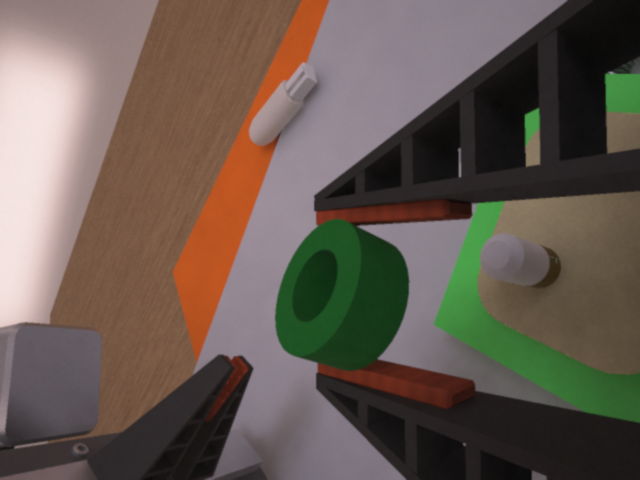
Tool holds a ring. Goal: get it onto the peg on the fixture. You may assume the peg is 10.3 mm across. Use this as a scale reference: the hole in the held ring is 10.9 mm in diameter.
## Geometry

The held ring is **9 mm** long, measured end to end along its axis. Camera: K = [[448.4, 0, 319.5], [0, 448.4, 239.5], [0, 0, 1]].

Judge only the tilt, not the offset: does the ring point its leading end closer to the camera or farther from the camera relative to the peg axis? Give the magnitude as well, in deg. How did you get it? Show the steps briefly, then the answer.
If it were straight, the ring would be seen about 46° from end-on
It's seen about 53° from end-on
Its back end leans 53 - 46 = 7° farther from the camera, so its leading end points closer to the camera
Final answer: 7° closer
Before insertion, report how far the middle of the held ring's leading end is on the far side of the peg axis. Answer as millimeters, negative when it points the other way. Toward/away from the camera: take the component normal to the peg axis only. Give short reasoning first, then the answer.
Leading end at (361, 303), peg at (496, 254)
Gap along the axis ≈ 40.8 mm
Pushed straight on, it lands at (503, 321)
Its miss has a component of 19.9 px closer to the camera
Scale that way ≈ 4.41 px/mm
Offset = 19.9 / 4.41 = 4.5 mm
Final answer: -4.5
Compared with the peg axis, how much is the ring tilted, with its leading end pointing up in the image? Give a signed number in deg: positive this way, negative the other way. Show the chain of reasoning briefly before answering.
Leading end at (361, 303)
10 mm back along its center line: (308, 282)
If it were straight, that would be at (309, 297)
The difference has a component of 13.1 px up in the image
At about 7.15 px/mm, that's 13.1 / 7.15 = 1.8 mm
Its back end leans asin(1.8 / 10) = 10° that way, so its leading end points down in the image
Final answer: -10
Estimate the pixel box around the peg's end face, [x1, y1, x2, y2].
[483, 240, 510, 269]
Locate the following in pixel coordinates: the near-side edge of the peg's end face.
(509, 256)
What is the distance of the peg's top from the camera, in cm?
10.4 cm
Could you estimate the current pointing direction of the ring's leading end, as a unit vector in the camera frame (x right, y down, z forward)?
[0.80, 0.36, 0.48]
